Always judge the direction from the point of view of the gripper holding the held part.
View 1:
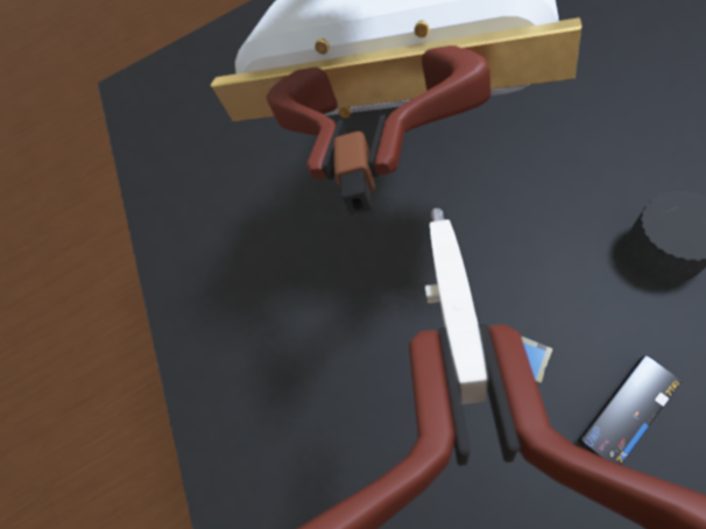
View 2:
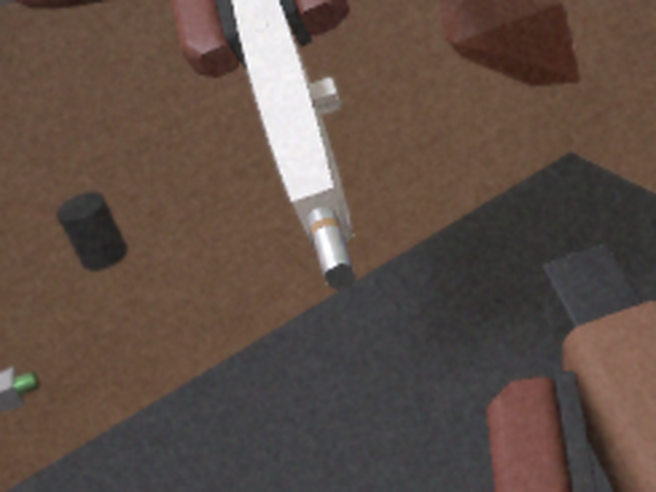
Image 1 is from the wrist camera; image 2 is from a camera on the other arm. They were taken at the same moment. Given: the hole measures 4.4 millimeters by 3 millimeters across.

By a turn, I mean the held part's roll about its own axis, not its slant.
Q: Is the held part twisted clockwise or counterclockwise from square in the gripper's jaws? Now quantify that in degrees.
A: 5° counterclockwise
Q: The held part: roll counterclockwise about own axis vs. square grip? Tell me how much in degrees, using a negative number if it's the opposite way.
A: 5
